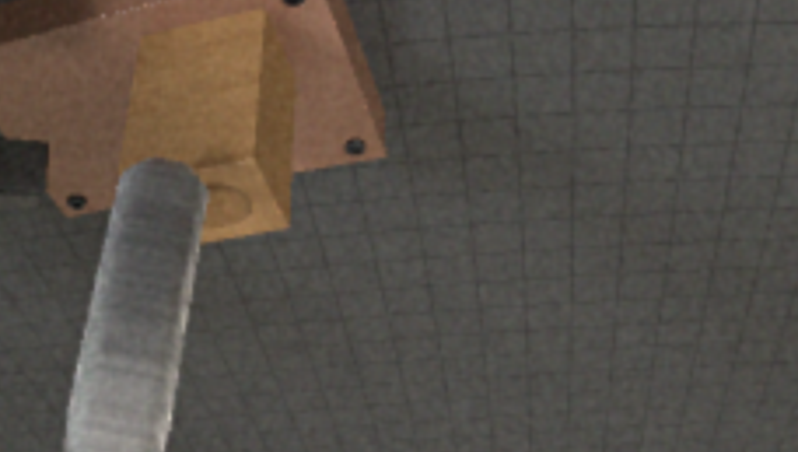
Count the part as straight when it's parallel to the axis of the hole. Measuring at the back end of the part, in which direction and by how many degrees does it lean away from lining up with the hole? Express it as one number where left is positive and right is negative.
+4°
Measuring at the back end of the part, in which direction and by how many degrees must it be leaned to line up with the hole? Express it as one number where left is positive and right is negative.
-4°
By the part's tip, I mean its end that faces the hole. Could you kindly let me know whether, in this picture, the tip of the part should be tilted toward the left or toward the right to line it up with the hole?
The tip should be tilted toward the left.
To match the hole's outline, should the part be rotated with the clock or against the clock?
against
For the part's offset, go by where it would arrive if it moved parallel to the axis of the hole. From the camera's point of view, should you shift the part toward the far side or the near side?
The far side
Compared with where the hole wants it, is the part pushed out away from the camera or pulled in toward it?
Pulled in
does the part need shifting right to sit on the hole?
yes
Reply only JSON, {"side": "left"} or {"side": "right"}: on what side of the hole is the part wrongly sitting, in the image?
{"side": "left"}
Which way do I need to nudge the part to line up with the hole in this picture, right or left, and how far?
Right, 7 mm
